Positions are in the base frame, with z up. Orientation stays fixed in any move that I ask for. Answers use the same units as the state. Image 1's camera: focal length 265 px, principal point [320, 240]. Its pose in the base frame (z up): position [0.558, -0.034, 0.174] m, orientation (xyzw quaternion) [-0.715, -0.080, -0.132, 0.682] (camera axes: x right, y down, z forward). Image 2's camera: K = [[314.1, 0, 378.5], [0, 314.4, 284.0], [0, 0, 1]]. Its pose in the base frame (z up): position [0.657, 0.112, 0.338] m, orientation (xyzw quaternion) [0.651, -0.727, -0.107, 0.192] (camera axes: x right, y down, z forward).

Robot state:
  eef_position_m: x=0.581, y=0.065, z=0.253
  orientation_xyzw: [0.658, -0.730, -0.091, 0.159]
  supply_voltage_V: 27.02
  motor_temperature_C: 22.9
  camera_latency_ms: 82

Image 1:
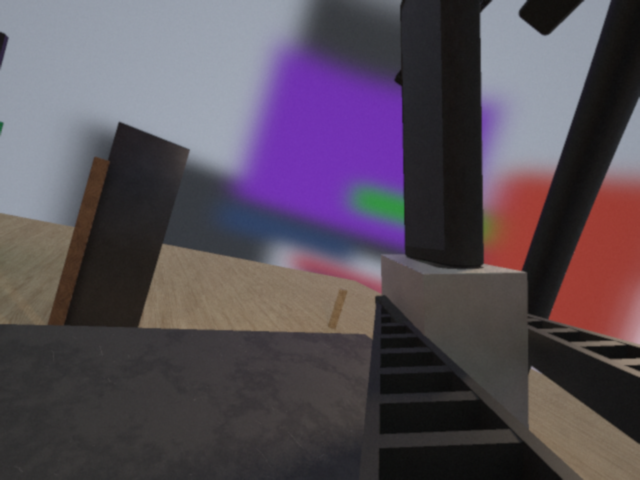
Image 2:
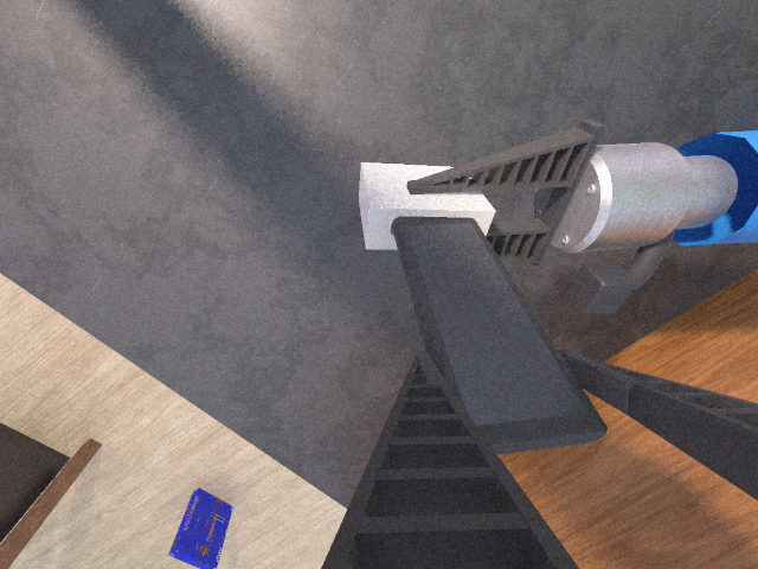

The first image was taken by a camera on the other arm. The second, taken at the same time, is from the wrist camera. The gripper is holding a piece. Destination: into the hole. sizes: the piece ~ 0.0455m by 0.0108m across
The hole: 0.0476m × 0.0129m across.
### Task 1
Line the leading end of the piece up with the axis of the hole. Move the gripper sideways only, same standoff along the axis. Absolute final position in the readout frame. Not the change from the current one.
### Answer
x=0.581, y=0.065, z=0.253
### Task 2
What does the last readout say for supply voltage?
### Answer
27.02 V
